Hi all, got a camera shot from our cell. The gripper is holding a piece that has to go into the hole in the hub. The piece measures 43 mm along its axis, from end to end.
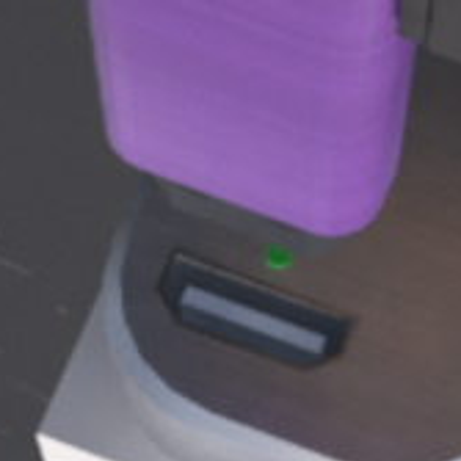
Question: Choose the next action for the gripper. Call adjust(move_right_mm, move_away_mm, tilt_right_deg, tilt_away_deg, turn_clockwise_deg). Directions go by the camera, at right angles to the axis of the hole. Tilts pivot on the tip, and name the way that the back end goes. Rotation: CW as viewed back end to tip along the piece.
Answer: adjust(0.1, -0.1, 0, 0, 0)
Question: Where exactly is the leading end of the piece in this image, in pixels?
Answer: (251, 204)
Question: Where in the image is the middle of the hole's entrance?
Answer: (253, 315)
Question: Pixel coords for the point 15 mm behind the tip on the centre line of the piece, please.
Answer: (251, 95)
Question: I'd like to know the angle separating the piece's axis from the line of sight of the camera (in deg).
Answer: 25
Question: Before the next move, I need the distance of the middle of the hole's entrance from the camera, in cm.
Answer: 16.2 cm
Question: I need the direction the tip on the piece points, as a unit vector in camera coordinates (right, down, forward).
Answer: [-0.01, 0.22, 0.98]
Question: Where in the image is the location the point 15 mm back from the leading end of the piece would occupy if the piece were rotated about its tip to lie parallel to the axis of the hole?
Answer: (251, 95)
